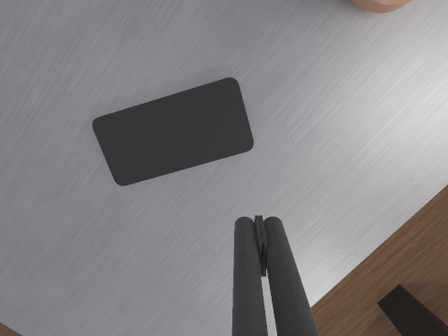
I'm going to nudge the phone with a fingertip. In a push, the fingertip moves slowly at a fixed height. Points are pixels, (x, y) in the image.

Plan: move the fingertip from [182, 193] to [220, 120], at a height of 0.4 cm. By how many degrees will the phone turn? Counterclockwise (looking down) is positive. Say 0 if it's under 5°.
27

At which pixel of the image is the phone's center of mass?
[174, 134]

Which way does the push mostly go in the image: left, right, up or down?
up
